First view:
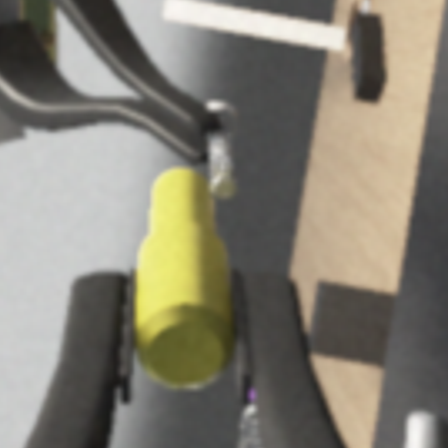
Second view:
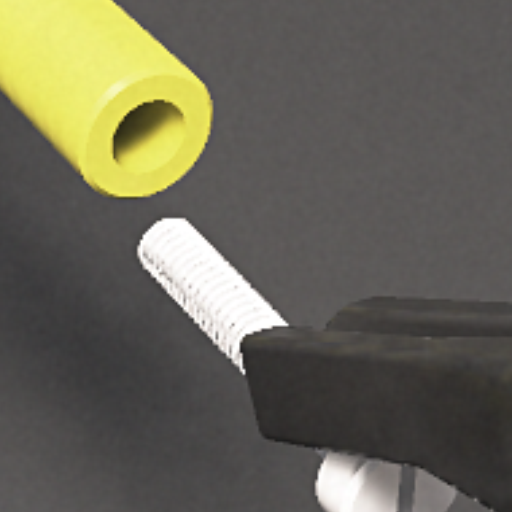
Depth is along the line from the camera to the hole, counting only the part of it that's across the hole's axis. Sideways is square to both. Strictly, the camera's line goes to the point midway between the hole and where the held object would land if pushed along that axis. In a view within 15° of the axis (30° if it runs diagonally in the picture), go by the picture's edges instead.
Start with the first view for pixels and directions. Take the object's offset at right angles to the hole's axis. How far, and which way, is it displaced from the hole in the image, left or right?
7 mm right
